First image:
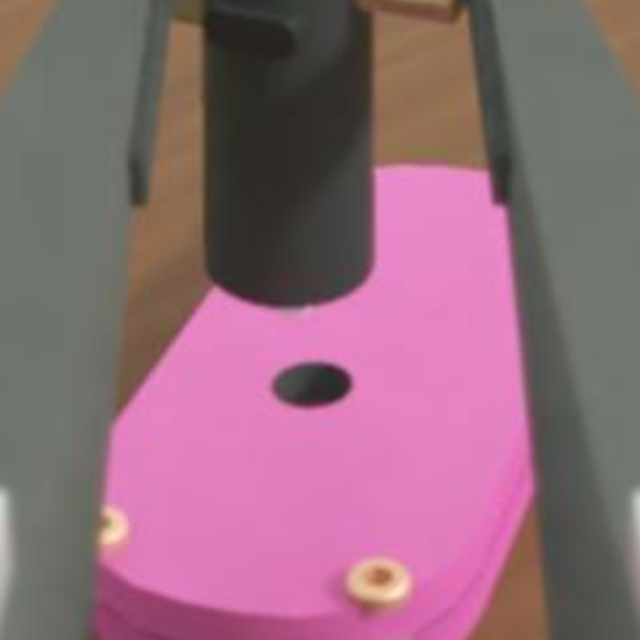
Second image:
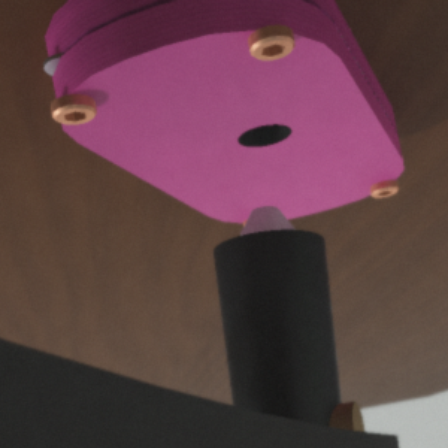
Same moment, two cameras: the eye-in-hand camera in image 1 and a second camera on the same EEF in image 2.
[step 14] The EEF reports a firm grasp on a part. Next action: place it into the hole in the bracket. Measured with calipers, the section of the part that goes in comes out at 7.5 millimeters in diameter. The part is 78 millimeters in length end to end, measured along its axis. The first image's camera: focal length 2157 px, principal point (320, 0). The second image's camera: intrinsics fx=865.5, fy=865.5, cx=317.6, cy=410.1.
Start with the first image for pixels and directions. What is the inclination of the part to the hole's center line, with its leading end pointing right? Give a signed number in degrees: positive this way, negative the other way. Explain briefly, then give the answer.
Leading end at (290, 305)
20 mm back along its center line: (288, 112)
If it were straight, that would be at (276, 105)
The difference has a component of 11.1 px right
At about 11.73 px/mm, that's 11.1 / 11.73 = 0.9 mm
Its rear end leans asin(0.9 / 20) = 3° that way, so its leading end points left
So: -3

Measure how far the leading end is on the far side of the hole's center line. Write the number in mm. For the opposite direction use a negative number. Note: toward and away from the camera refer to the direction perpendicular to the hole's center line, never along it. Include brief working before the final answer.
The first image: leading end at (290, 305), hole at (312, 384)
The second image: leading end at (265, 210), hole at (264, 136)
Let g be the gap along the axis, d the offset away from the first image's camera, and s the offset to the right in the first image
s ≈ -1.6 mm
In the first image it looks 7.1 mm out along the axis: 0.83 g + 0.56 d = 7.1
In the second image it looks -1.9 mm across the axis (right is positive): 0.6 d - 0.8 s = -1.9
Solving: g = 12.1 mm, d = -5.3 mm
So: -5.3

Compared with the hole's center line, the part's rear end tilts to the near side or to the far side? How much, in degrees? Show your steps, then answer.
Leading end at (290, 305)
20 mm back along its center line: (288, 112)
If it were straight, that would be at (276, 105)
The difference has a component of 7.1 px to the near side
At about 5.33 px/mm, that's 7.1 / 5.33 = 1.3 mm
Its rear end leans asin(1.3 / 20) = 4° that way, so its leading end points to the far side
So: 4 deg to the near side
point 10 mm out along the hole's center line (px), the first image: (306, 293)
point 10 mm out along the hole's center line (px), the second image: (278, 203)
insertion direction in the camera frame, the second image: [-0.19, -0.98, 0.06]
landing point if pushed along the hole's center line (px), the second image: (248, 124)
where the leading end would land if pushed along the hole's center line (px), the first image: (297, 418)
